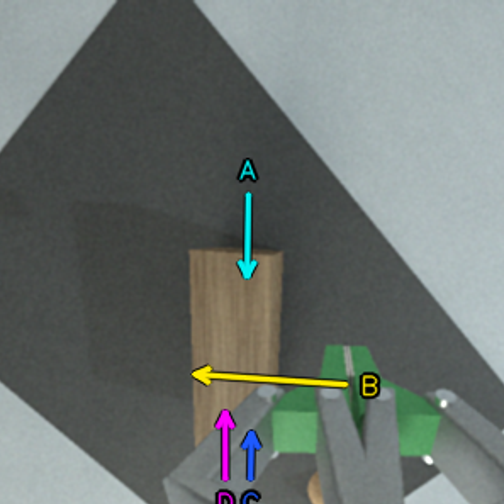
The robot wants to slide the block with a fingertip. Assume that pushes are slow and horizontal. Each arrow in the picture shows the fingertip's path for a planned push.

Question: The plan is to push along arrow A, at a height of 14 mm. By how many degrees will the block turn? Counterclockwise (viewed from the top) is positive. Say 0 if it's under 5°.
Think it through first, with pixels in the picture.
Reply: The push goes from [248, 194] to [247, 276].
In the picture, it goes mostly down.
The center of mass is at [241, 347]. Projected to the push's height, it's at [245, 341].
The push's line passes through the center of mass.
Pushing down, through the center of mass, slides it with almost no turn.
Answer: 0
